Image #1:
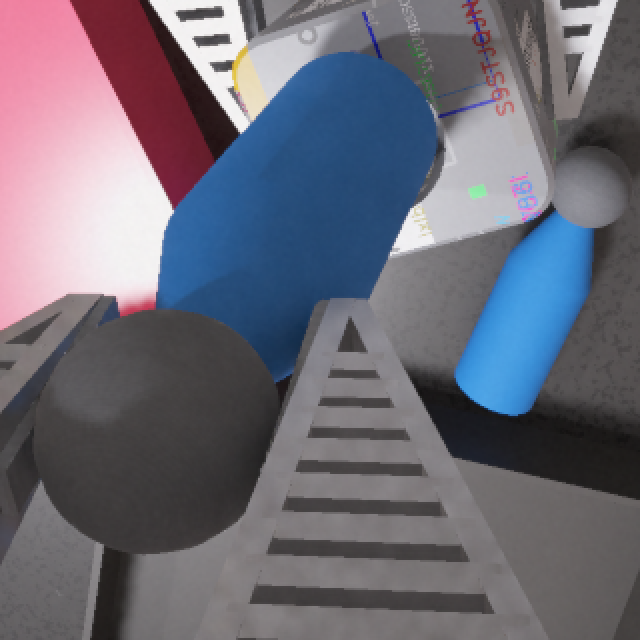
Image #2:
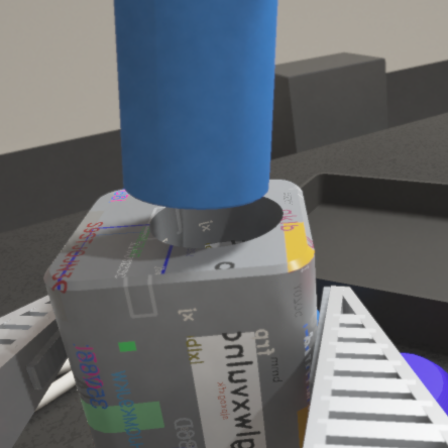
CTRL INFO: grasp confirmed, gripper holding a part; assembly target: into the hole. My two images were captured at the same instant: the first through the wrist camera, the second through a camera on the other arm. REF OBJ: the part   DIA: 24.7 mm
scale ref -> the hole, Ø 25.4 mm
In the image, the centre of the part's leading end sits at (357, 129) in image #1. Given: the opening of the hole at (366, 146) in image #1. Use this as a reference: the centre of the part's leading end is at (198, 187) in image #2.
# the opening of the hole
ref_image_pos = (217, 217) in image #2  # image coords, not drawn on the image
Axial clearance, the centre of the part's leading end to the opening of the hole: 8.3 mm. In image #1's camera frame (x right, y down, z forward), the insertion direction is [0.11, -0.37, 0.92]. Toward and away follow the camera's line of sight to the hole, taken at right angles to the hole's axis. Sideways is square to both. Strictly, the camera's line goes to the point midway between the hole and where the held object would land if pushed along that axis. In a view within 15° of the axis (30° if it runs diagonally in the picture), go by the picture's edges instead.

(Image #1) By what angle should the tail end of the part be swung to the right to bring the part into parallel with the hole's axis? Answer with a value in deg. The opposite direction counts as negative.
1
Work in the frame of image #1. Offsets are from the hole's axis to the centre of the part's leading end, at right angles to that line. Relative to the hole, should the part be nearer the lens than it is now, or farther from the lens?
Farther
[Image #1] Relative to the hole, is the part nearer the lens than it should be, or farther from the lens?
Nearer
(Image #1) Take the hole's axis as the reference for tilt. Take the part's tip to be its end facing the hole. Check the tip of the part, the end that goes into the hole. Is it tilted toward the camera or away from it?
Toward the camera
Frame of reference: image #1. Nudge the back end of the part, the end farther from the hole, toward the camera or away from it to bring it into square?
Toward the camera
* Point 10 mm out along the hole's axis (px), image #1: (354, 167)
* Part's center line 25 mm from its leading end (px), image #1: (305, 209)
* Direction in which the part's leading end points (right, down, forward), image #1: [0.19, -0.47, 0.86]
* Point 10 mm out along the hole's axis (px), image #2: (211, 167)
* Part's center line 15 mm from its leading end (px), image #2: (198, 101)
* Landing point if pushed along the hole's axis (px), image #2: (204, 229)
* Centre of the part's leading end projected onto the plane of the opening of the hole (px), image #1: (367, 113)
